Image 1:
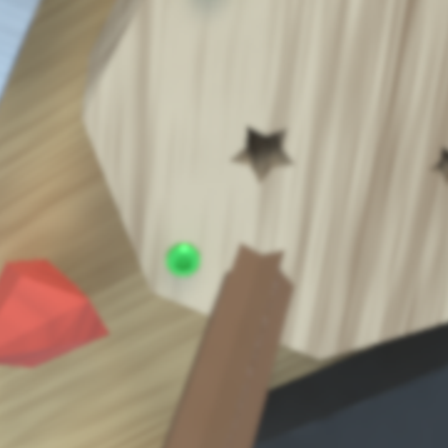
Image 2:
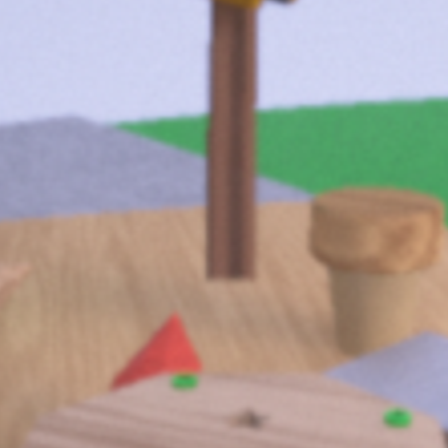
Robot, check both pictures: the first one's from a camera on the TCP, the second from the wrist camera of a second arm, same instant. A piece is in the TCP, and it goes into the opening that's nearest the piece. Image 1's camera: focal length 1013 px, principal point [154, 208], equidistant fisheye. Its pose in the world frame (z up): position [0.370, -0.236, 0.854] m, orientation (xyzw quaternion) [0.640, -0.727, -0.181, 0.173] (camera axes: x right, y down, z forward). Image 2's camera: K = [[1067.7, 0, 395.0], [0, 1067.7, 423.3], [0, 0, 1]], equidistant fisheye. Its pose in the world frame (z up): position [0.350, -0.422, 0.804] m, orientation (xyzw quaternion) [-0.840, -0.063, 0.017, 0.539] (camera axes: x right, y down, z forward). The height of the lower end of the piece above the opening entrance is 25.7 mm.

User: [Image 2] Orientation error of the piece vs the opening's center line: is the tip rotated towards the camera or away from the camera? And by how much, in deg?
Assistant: Towards, 18°

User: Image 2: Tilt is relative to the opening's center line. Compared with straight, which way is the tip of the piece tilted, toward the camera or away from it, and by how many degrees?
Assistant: Toward the camera, 18°

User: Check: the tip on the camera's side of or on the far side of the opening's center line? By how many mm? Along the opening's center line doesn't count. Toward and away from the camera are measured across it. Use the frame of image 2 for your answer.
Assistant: Far side, 4.4 mm

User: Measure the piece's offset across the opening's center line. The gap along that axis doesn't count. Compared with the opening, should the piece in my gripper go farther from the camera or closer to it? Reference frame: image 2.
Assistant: It should go closer to the camera.
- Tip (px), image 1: [260, 270]
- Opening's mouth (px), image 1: [263, 152]
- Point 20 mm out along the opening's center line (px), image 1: [281, 220]
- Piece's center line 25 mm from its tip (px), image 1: [216, 409]
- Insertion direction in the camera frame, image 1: [-0.02, -0.48, 0.88]
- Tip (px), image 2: [229, 280]
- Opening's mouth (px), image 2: [245, 419]
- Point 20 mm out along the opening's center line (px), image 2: [244, 318]
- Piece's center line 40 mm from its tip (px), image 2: [232, 63]
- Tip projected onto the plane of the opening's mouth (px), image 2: [232, 410]
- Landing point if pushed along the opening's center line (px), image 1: [241, 177]
